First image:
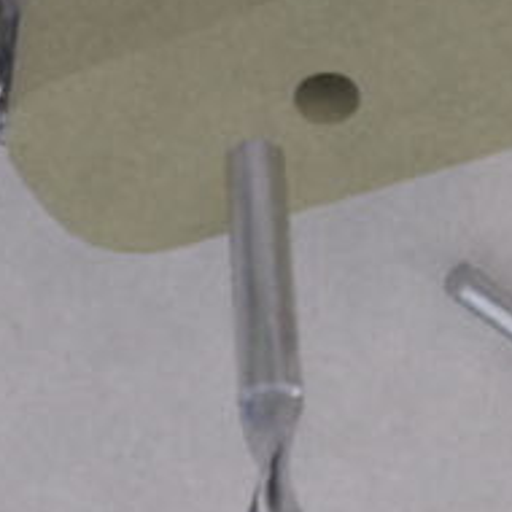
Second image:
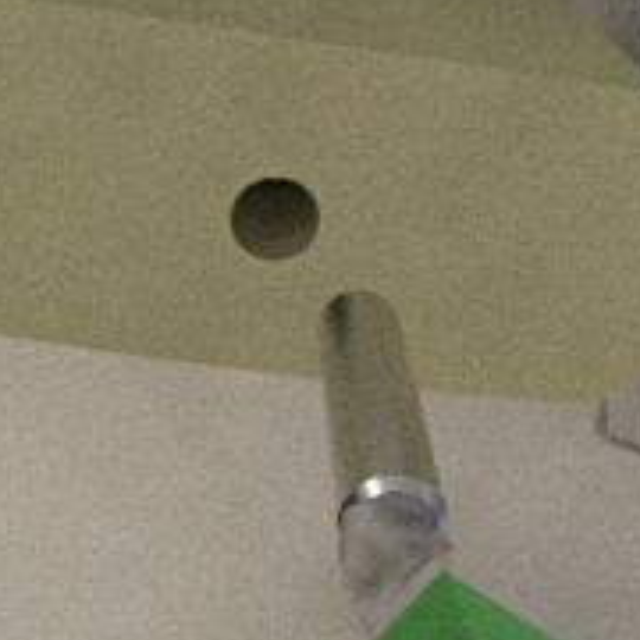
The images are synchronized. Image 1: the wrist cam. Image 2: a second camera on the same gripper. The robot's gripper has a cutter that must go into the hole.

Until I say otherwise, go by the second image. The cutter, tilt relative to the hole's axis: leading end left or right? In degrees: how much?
right, 1°
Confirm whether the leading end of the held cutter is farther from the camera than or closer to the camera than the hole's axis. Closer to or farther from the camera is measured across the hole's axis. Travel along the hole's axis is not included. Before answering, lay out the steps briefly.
The second image: leading end at [358, 326], hole at [274, 219]
The first image: leading end at [254, 156], hole at [326, 98]
Let g be the gap along the axis, d the offset away from the second image's camera, and s the offset to the right in the second image
s ≈ 4.4 mm
In the second image it looks 8.2 mm out along the axis: 0.38 g + 0.93 d - 0.05 s = 8.2
In the first image it looks 5.0 mm out along the axis: 0.69 g - 0.55 d + 0.47 s = 5.0
Solving: g = 8.6 mm, d = 5.5 mm
=> farther
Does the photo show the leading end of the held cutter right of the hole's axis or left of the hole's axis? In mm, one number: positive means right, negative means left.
+4.4
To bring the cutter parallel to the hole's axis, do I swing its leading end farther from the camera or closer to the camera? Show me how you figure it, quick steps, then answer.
If it were straight, the cutter would be seen about 27° from end-on
It's seen about 23° from end-on
Its back end leans 27 - 23 = 4° closer to the camera, so its leading end points farther from the camera
=> closer
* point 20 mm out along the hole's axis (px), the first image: [327, 256]
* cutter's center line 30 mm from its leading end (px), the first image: [272, 422]
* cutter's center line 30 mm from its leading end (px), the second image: [396, 547]
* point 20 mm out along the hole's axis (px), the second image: [291, 341]
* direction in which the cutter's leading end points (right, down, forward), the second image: [-0.02, -0.16, 0.99]
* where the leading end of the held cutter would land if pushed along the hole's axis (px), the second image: [346, 275]
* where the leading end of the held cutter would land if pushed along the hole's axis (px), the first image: [256, 90]
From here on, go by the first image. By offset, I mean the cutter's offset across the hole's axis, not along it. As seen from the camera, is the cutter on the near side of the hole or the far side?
near
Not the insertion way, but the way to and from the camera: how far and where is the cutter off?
1.1 mm too close to the camera
